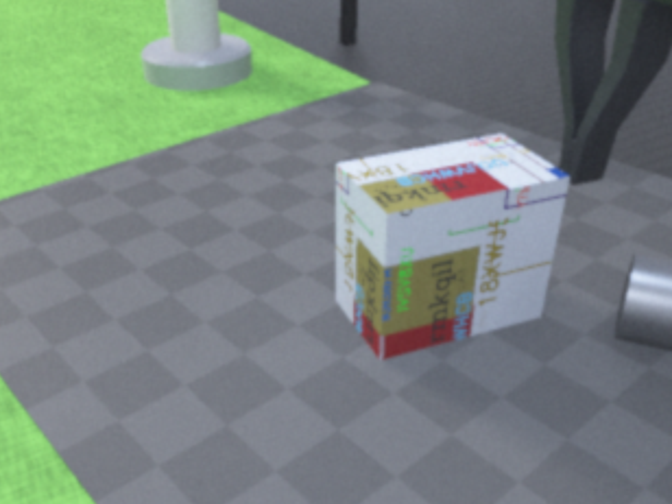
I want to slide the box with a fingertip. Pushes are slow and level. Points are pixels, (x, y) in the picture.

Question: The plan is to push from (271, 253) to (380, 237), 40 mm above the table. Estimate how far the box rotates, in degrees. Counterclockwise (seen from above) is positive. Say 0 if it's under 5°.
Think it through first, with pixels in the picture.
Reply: In the picture, it goes mostly right.
The center of mass is at (442, 243). Projected to the push's height, it's at (444, 227).
The push's line passes through the center of mass.
Pushing right, through the center of mass, slides it with almost no turn.
Answer: 0
